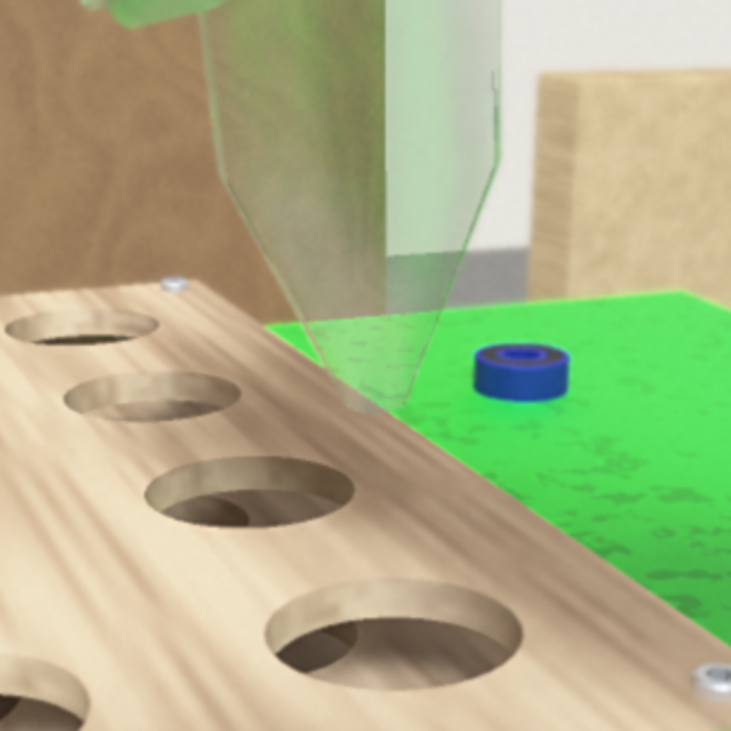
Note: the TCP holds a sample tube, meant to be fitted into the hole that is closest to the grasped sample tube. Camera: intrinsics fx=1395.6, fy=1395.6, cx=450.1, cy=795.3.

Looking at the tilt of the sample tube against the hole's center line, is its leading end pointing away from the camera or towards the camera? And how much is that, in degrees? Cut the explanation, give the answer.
9° away
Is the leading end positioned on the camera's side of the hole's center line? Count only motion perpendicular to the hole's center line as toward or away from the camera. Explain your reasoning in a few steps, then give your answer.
Leading end at [375, 399], hole at [394, 630]
Gap along the axis ≈ 19.7 mm
Pushed straight in, it lands at [378, 619]
Its miss has a component of 10.2 px away from the camera
Scale that way ≈ 4.86 px/mm
Offset = 10.2 / 4.86 = 2.1 mm
Answer: no
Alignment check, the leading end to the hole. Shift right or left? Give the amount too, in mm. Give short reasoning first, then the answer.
Leading end at [375, 399], hole at [394, 630]
Gap along the axis ≈ 19.7 mm
Pushed straight in, it lands at [378, 619]
Its miss has a component of 15.9 px left
Scale that way ≈ 11.31 px/mm
Offset = 15.9 / 11.31 = 1.4 mm
Answer: 1.4 mm right
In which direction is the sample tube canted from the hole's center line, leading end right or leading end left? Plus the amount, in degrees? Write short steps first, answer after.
Leading end at [375, 399]
20 mm back along its center line: [358, 139]
If it were straight, that would be at [373, 130]
The difference has a component of 13.8 px left
At about 13.71 px/mm, that's 13.8 / 13.71 = 1.0 mm
Its back end leans asin(1.0 / 20) = 3° that way, so its leading end points right
Answer: 3° right
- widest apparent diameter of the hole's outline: 258 px
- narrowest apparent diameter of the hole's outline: 112 px
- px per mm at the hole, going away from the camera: 4.9
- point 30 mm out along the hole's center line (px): [392, 273]
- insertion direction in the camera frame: [-0.02, 0.85, 0.53]
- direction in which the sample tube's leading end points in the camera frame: [0.03, 0.75, 0.66]
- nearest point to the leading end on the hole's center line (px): [393, 407]
